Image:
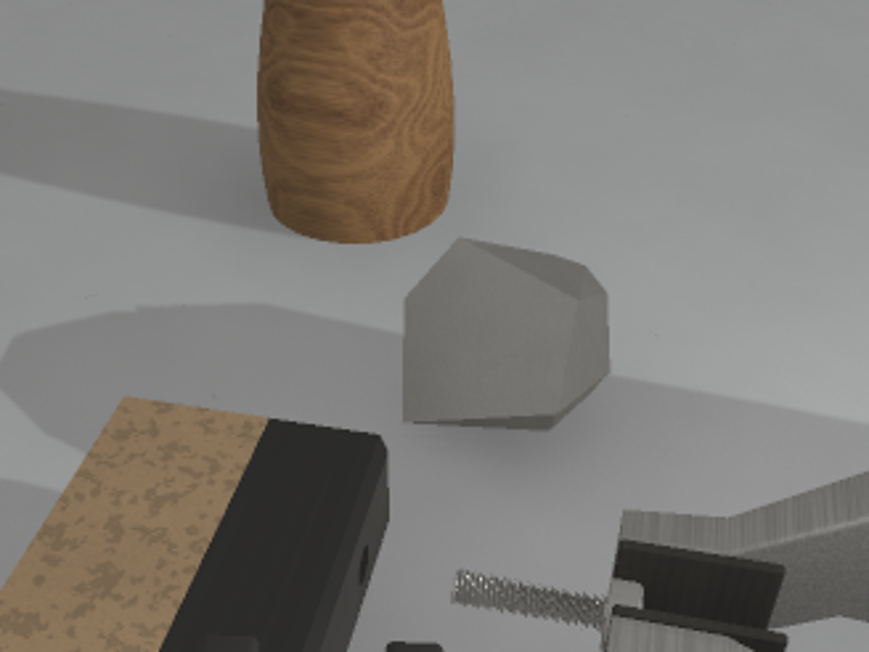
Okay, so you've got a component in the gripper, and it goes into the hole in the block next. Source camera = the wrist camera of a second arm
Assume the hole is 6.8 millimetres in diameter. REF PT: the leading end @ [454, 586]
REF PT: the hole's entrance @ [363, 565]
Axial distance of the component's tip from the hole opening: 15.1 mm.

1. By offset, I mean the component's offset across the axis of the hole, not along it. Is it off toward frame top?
No
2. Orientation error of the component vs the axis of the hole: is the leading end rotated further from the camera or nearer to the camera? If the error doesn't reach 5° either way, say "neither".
neither
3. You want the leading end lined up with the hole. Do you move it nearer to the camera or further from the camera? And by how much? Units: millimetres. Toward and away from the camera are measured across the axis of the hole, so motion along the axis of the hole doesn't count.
Can't tell exactly from this view: probably between 9.0 mm nearer and 2.0 mm further. A closer look or another angle would help.
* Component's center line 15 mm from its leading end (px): [548, 603]
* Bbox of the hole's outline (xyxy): [358, 544, 368, 585]
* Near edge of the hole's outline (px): [360, 564]
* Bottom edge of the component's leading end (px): [451, 604]
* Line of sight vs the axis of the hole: 80°
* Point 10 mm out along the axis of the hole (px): [424, 575]
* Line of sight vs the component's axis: 84°
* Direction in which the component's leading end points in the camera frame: [-0.97, -0.15, 0.21]
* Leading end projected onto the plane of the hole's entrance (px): [363, 570]
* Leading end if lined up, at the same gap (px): [455, 581]
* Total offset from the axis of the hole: 1.1 mm
